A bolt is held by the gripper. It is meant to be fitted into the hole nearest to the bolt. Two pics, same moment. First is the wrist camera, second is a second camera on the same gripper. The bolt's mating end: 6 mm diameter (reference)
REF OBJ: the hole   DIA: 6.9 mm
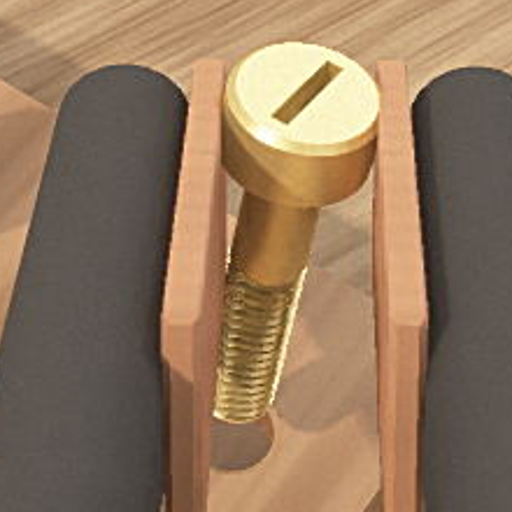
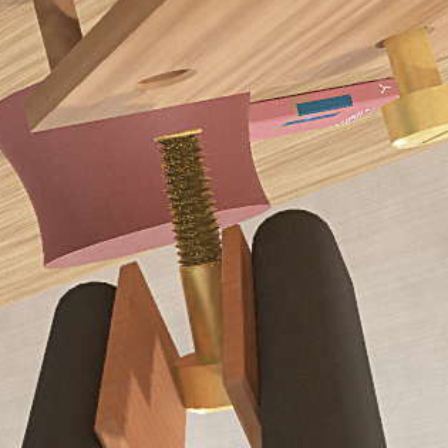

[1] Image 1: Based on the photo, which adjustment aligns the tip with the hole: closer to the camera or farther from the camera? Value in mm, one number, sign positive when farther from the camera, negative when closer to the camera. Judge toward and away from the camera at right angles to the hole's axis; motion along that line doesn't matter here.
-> 1.0
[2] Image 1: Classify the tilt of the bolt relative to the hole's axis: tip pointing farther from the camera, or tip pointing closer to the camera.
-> Closer
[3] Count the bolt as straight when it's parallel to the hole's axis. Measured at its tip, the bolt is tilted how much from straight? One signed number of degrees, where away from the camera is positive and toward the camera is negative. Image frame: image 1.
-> -10°
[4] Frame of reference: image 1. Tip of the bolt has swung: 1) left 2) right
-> 1
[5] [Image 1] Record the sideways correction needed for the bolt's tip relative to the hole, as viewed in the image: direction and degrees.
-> Right, 5°
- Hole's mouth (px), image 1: (232, 428)
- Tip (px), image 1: (235, 395)
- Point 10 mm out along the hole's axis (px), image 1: (238, 362)
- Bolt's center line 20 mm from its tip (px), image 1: (277, 217)
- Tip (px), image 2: (177, 132)
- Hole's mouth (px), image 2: (164, 80)
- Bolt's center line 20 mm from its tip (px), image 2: (209, 296)
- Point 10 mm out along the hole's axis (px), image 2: (185, 159)
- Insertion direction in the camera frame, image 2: [-0.26, -0.95, 0.17]
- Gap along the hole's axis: 6.8 mm
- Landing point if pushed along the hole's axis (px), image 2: (163, 78)
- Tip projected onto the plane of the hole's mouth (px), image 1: (231, 438)
